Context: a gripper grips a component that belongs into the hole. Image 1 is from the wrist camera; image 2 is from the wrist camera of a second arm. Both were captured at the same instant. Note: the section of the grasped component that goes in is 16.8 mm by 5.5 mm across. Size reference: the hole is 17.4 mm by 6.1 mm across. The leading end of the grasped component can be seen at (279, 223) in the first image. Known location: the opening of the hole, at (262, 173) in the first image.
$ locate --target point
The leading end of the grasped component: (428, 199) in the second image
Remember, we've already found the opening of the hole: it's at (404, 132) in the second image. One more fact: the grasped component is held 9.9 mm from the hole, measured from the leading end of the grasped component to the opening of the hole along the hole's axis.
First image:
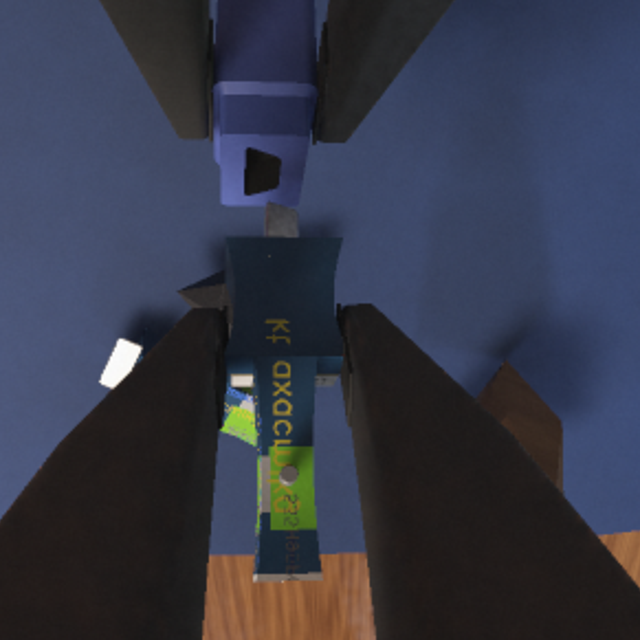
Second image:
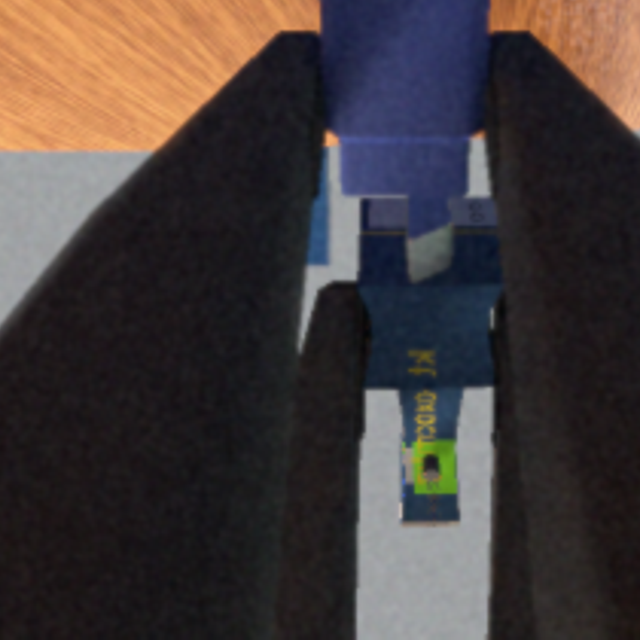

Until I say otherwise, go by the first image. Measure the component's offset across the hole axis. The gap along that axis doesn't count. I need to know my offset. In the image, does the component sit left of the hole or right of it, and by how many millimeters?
Right of it, 3.0 mm
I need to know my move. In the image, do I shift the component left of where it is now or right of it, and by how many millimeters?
Left of it, 3.0 mm
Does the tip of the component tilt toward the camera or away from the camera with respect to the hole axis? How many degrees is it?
1° away
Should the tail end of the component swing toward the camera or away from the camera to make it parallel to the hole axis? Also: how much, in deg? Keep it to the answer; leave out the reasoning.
1° away
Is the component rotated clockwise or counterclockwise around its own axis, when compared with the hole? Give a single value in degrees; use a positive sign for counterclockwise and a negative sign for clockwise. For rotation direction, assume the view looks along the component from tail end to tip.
0
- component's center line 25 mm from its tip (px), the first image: (282, 369)
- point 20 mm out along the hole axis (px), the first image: (261, 282)
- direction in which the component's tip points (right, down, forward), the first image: [-0.01, -0.92, 0.40]
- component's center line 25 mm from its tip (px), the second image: (429, 340)
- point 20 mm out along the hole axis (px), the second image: (404, 255)
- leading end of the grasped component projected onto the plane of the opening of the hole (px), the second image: (429, 135)
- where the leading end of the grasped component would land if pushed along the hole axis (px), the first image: (279, 171)
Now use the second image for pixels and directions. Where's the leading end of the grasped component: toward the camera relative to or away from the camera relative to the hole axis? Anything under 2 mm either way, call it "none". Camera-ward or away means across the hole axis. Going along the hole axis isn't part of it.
none
